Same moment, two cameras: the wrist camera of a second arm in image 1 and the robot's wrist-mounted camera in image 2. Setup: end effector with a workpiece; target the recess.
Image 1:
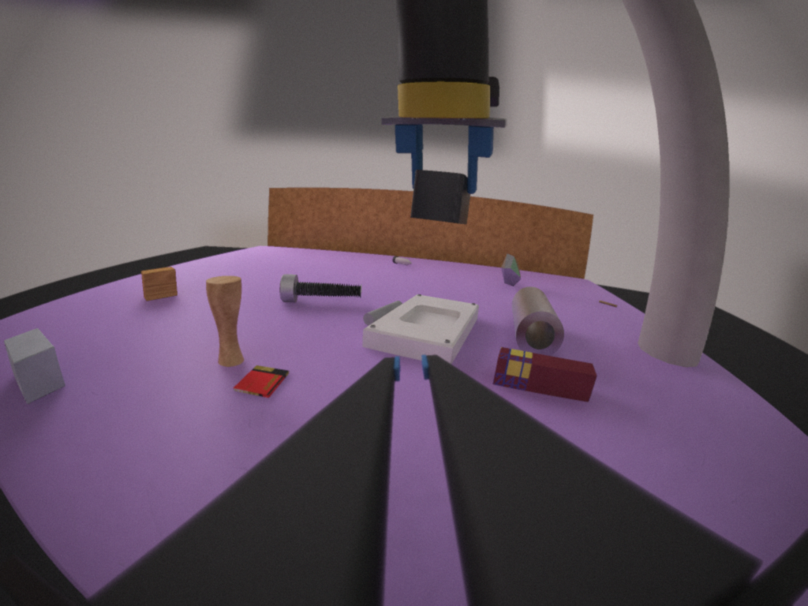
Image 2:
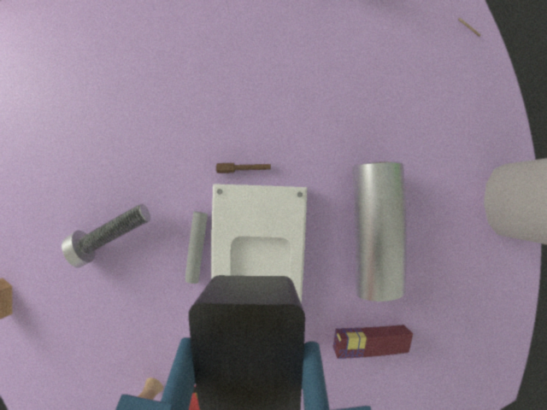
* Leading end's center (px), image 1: (440, 221)
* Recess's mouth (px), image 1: (432, 315)
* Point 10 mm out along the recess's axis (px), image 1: (433, 304)
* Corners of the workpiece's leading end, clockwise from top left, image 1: (408, 217), (425, 219), (467, 224), (457, 223)
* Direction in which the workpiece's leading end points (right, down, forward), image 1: [-0.11, 0.96, 0.26]
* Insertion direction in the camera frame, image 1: [-0.08, 0.96, 0.27]
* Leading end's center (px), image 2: (252, 326)
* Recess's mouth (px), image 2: (260, 274)
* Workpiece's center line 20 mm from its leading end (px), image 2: (249, 346)
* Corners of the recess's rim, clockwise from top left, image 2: (230, 235), (291, 237), (288, 309), (230, 307)
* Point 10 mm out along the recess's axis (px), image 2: (259, 277)
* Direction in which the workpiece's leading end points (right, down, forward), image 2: [-0.03, 0.01, 1.00]
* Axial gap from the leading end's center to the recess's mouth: 82.2 mm
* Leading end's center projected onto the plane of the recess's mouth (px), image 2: (260, 278)
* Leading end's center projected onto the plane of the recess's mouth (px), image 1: (431, 316)
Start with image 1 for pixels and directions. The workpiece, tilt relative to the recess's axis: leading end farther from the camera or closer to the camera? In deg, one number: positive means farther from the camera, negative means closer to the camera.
-1
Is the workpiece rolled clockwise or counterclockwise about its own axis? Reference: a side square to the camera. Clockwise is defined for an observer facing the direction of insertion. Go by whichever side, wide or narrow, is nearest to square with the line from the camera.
Clockwise
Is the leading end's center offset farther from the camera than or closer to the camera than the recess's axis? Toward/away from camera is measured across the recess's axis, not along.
Closer
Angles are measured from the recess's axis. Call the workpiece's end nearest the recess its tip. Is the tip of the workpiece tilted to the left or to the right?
The tip is tilted to the left.
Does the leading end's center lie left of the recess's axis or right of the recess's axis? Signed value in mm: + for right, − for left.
-0.7
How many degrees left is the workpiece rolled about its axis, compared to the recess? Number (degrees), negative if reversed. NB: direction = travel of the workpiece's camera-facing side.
-2
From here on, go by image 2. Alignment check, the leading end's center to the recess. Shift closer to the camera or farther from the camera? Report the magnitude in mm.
3.4 mm closer
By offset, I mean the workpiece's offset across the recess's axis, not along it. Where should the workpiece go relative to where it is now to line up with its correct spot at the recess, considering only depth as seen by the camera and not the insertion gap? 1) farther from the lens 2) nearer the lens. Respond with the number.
2
